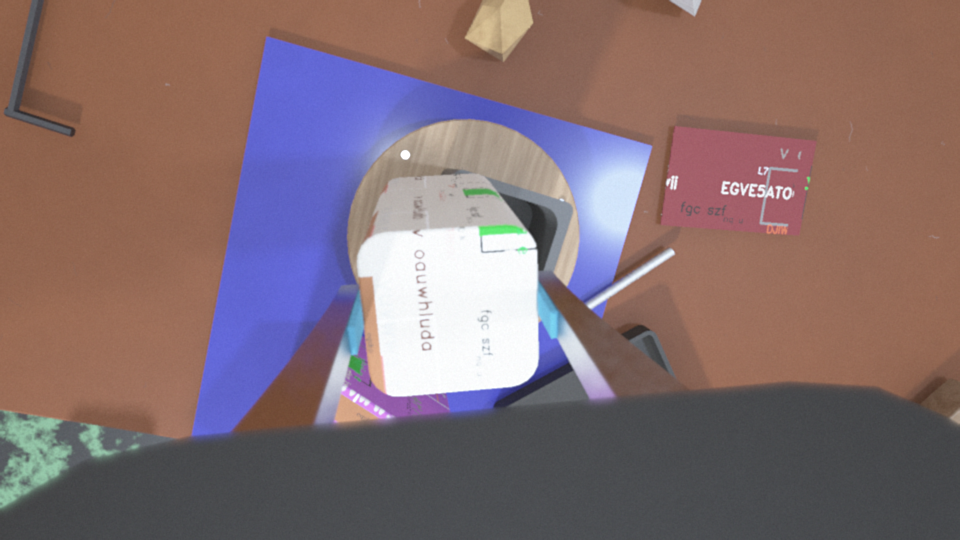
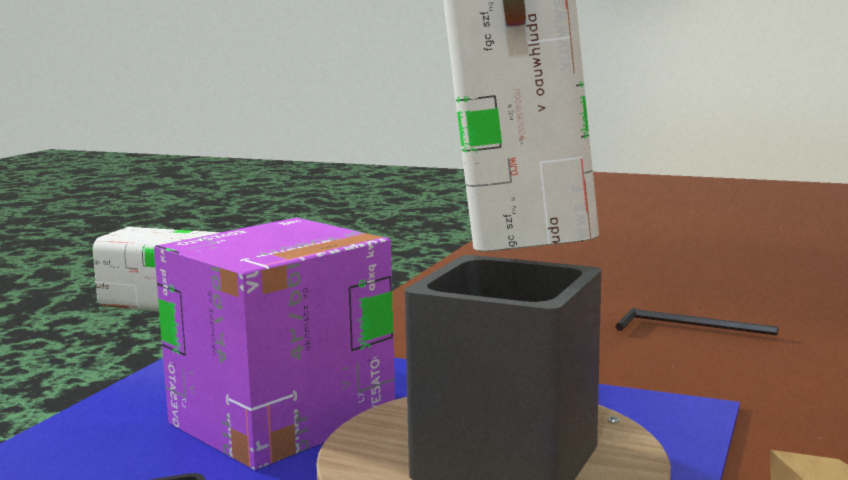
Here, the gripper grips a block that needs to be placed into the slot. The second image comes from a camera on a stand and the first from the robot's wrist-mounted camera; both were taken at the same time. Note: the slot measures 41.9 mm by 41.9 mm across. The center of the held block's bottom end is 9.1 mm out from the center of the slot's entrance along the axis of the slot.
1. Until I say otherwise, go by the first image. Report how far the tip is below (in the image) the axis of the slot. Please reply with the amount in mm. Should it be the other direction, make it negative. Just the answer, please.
-8.4

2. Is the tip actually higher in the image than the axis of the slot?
yes

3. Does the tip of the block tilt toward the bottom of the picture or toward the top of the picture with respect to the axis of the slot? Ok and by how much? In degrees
up, 7°

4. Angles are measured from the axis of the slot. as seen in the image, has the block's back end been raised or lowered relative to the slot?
it's been lowered.

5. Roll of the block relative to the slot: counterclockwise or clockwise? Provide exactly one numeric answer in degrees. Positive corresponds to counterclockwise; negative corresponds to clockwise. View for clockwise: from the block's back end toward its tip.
20

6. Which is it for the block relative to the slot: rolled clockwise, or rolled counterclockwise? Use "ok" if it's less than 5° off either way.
counterclockwise

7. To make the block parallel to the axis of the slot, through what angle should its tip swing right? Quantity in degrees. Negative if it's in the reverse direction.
-2

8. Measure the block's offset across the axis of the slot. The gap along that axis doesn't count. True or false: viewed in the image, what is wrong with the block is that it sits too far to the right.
False

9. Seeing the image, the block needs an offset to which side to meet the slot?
The right
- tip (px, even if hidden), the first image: (439, 230)
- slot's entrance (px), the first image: (498, 247)
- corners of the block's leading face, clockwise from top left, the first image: (380, 179), (490, 173), (494, 276), (390, 284)
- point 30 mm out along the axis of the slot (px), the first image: (512, 259)
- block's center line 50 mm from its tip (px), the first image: (445, 269)
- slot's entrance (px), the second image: (506, 279)
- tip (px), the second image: (535, 235)
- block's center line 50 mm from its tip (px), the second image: (518, 87)
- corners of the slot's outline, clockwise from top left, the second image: (418, 289), (470, 258), (588, 269), (548, 304)
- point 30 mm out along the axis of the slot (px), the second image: (506, 186)
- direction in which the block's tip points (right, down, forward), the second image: [0.13, 0.98, 0.18]
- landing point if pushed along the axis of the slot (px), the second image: (534, 260)
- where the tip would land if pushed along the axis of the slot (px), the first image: (437, 227)

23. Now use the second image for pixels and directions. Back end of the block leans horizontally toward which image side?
Left

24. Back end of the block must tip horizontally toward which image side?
Right
